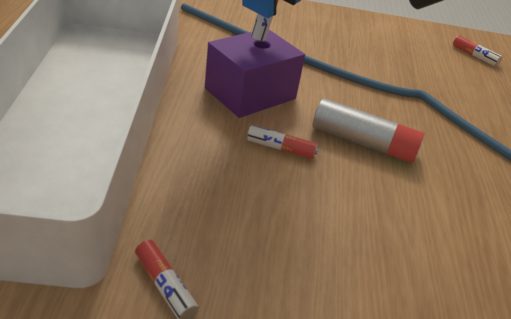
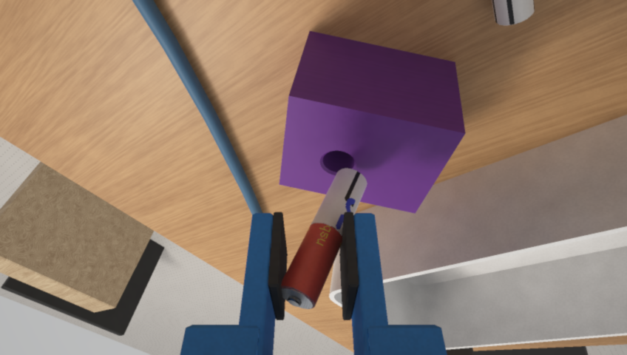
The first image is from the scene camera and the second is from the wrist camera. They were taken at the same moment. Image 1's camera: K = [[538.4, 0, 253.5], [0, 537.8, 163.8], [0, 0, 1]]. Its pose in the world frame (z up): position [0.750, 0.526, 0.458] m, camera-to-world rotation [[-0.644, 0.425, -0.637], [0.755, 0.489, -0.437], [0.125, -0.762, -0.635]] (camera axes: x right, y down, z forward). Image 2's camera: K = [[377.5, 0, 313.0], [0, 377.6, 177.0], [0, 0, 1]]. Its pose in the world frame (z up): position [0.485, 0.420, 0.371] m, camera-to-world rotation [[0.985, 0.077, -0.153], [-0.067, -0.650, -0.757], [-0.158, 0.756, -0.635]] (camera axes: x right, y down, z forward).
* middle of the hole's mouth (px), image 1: (262, 44)
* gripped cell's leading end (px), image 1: (258, 38)
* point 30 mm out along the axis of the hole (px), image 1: (268, 3)
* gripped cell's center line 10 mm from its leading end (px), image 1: (262, 24)
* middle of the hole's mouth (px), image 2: (338, 163)
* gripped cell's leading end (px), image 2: (351, 179)
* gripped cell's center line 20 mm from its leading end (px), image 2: (329, 226)
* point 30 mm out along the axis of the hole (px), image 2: (326, 240)
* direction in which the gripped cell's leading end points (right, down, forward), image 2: [0.39, -0.69, 0.61]
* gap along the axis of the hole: 5.9 mm
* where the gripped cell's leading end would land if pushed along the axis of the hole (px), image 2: (353, 165)
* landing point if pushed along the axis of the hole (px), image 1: (256, 46)

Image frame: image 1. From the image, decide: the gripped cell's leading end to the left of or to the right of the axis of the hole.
left

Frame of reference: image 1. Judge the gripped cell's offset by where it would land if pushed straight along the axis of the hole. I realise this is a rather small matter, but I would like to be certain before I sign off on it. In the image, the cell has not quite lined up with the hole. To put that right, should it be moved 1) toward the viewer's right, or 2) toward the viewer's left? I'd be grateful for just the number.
1

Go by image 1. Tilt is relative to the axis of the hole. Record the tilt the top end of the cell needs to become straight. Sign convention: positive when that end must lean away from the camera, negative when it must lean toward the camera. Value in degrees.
-10°

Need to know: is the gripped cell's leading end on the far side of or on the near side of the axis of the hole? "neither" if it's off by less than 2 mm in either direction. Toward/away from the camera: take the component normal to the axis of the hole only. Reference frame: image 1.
near side

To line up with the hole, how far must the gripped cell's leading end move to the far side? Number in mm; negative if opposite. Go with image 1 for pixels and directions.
3.8

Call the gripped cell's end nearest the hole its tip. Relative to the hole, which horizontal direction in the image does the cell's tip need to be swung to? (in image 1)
Right

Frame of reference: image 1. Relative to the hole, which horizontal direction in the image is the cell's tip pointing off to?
Left
